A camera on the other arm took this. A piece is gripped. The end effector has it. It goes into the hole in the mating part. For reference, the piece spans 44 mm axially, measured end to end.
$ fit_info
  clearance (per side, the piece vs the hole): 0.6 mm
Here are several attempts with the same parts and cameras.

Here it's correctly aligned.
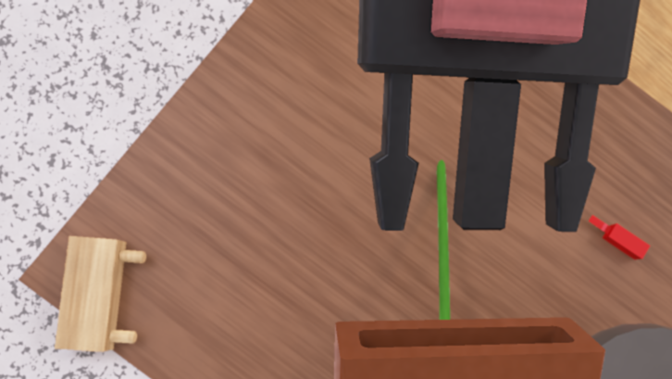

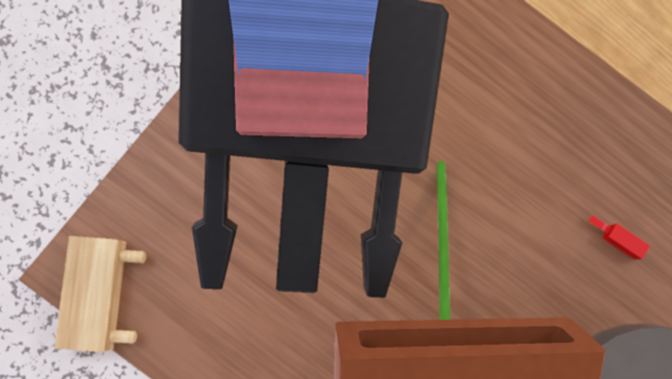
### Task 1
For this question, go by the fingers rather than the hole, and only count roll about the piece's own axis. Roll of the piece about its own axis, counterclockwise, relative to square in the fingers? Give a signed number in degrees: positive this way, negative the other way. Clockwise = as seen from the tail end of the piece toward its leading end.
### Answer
-1

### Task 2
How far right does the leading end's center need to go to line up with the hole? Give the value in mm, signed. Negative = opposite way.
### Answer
26.9

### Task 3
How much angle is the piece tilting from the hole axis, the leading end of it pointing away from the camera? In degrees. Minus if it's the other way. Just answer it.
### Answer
-1
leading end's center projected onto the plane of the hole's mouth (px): [296, 313]
